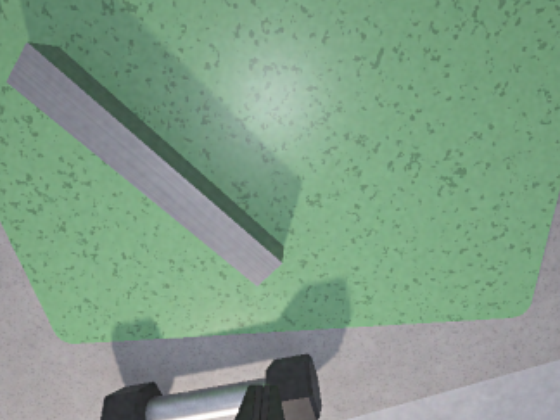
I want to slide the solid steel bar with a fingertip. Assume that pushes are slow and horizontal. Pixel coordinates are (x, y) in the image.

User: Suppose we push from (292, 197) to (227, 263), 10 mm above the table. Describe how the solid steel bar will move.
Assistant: It slides, and turns clockwise by about 25° (seen from above).
